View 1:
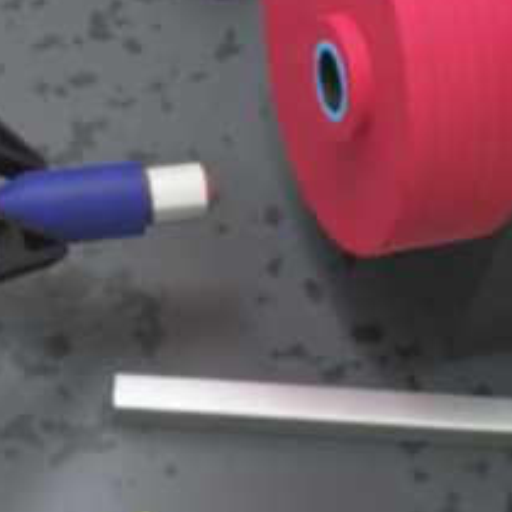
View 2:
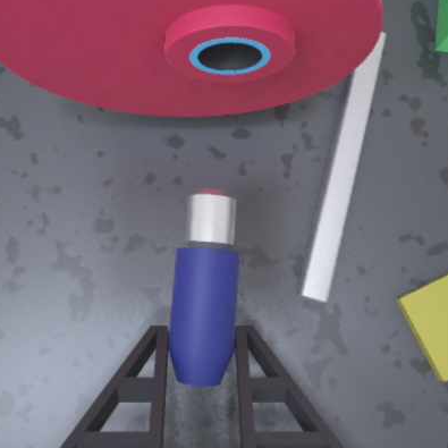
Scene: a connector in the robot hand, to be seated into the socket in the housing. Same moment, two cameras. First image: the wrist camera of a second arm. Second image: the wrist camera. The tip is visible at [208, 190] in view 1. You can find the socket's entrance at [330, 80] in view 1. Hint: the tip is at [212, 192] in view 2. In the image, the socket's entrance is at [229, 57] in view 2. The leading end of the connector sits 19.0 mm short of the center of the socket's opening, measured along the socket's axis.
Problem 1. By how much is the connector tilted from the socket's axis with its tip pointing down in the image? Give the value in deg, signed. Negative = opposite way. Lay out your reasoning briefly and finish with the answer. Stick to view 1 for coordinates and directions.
Tip at [208, 190]
30 mm back along its center line: [60, 206]
If it were straight, that would be at [62, 214]
The difference has a component of 8.0 px up in the image
At about 5.12 px/mm, that's 8.0 / 5.12 = 1.6 mm
Its tail end leans asin(1.6 / 30) = 3° that way, so its tip points down in the image
Answer: 3

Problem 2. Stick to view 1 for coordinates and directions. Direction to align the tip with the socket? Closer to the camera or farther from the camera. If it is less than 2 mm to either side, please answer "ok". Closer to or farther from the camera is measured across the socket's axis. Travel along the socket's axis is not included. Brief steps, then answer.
View 1: tip at [208, 190], socket at [330, 80]
View 2: tip at [212, 192], socket at [229, 57]
Let g be the gap along the axis, d the offset away from view 1's camera, and s the offset downward in view 1
s ≈ 17.1 mm
In view 1 it looks 27.2 mm out along the axis: 0.94 g + 0.34 d - 0.01 s = 27.2
In view 2 it looks -4.5 mm across the axis (right is positive): -0.63 d + 0.77 s = -4.5
Solving: g = 19.0 mm, d = 28.0 mm
Answer: Closer

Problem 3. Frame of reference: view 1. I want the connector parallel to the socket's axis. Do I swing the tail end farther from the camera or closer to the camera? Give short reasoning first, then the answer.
If it were straight, the connector would be seen about 75° from end-on
It's seen about 79° from end-on
Its tail end leans 79 - 75 = 4° farther from the camera, so its tip points closer to the camera
Answer: Closer

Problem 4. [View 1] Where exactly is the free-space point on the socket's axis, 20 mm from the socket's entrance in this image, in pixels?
[227, 96]

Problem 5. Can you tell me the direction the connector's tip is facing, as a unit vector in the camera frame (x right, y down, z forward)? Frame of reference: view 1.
[0.98, -0.09, 0.15]

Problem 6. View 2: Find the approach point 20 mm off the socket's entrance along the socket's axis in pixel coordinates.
[231, 160]

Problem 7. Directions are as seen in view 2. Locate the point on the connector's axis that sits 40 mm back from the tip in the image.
[199, 369]

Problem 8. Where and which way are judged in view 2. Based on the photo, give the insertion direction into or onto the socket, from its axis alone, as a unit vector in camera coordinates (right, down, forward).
[0.00, -0.97, 0.25]

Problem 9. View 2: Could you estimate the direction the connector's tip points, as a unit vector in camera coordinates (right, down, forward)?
[0.08, -0.97, 0.23]

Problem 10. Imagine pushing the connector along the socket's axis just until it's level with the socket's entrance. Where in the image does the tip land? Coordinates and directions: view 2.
[212, 116]

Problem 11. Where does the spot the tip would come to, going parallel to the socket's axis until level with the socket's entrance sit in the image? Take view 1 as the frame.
[298, 175]

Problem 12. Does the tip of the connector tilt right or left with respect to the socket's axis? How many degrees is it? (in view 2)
Right, 5°
